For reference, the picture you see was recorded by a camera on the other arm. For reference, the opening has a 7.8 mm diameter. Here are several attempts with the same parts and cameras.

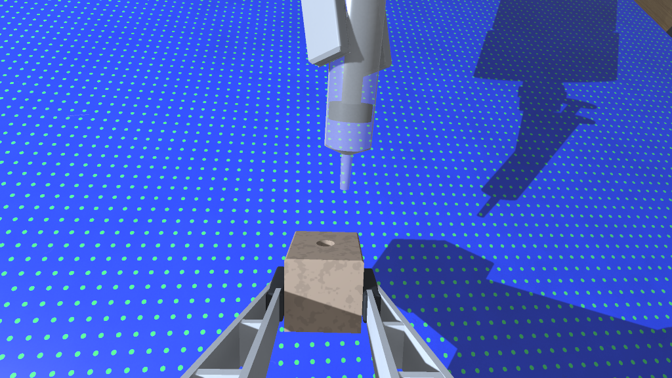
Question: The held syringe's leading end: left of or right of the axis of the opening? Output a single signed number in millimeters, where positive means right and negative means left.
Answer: 7.2

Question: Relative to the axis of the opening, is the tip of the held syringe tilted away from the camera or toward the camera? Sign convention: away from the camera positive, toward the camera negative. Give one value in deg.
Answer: 8

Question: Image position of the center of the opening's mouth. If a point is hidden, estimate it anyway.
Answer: x=325, y=243

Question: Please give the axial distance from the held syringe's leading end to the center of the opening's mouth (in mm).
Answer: 24.5

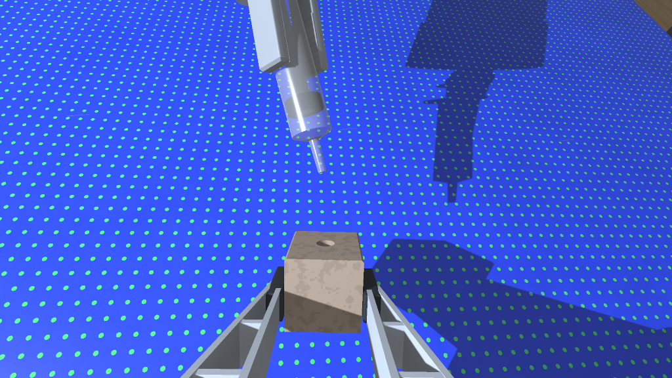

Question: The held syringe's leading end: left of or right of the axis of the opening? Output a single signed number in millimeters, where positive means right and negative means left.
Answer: -2.0

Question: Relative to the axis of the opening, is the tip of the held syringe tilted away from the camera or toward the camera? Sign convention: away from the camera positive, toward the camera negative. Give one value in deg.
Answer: -14

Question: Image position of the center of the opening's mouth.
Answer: x=325, y=243

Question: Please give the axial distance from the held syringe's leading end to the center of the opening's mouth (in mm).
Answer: 29.4

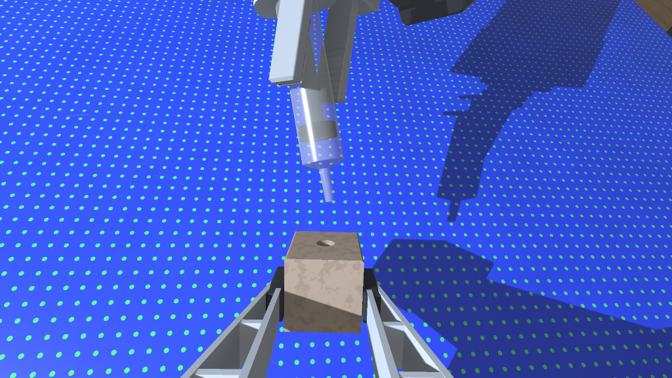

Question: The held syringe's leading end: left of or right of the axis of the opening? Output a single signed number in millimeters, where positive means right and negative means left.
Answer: 1.5

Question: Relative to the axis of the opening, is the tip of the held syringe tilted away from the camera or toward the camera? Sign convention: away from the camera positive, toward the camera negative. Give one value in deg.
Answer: -10

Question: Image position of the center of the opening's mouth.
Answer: x=325, y=243

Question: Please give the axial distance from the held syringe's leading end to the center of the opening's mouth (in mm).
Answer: 16.9

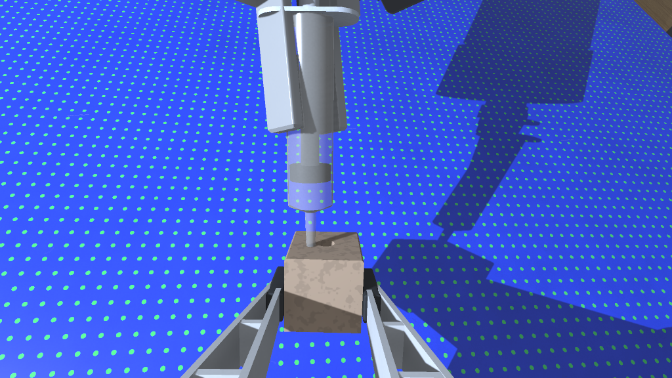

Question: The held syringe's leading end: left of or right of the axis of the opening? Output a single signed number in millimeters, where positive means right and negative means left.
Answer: -6.2

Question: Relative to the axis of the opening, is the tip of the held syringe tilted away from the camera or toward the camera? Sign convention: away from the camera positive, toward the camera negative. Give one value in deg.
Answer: 1

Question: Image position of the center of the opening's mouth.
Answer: x=325, y=243

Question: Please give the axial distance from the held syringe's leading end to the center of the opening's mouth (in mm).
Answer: 0.2

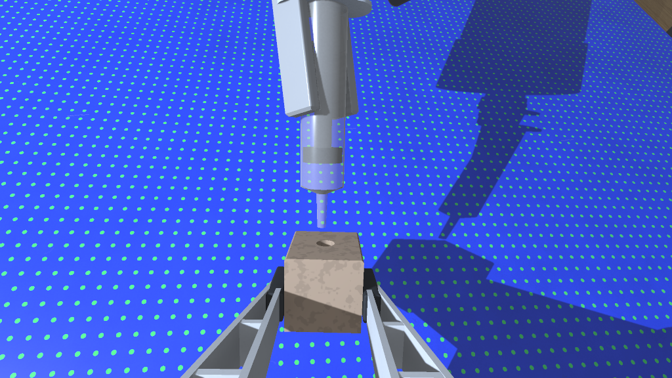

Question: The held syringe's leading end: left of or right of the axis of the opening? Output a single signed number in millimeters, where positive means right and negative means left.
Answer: -1.8

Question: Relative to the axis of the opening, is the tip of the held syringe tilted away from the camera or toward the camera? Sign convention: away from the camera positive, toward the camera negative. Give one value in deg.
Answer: -1

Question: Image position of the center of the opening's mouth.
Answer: x=325, y=243

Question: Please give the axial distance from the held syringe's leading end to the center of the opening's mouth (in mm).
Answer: 6.7

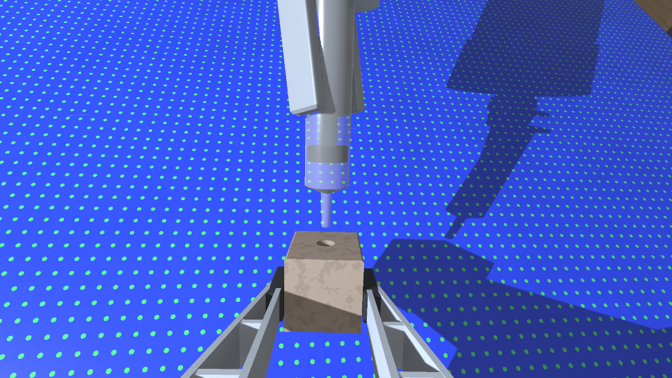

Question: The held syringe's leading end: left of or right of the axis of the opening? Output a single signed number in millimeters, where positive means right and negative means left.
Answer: 0.0

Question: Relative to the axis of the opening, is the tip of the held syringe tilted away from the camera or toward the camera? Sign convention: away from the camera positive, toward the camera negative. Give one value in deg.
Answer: 0

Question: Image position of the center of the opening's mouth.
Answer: x=325, y=243

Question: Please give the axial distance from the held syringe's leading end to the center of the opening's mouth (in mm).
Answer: 7.6

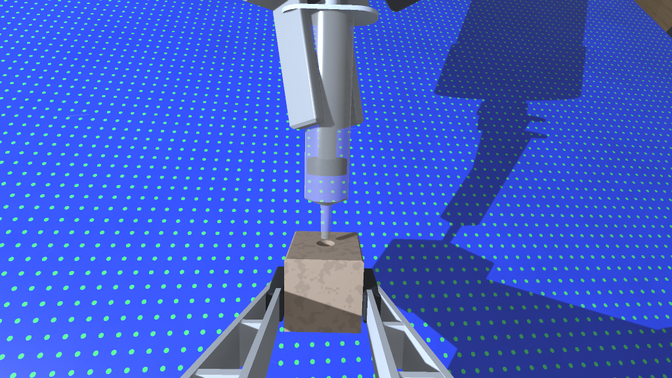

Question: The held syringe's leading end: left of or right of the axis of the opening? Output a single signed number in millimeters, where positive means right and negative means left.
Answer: -0.1

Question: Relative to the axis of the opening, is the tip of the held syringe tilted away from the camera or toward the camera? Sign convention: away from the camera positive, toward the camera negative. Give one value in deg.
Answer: 0

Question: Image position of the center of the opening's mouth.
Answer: x=325, y=243

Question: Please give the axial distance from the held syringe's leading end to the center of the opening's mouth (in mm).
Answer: 2.4

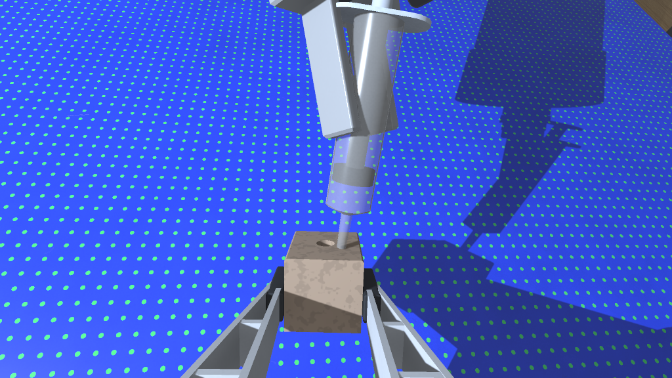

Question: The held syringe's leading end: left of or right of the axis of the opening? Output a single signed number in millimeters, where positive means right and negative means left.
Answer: 6.6

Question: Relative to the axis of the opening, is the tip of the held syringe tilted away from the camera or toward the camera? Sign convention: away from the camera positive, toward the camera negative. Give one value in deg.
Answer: 2

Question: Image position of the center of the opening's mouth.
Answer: x=325, y=243

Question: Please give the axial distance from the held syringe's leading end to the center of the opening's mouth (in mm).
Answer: 0.4
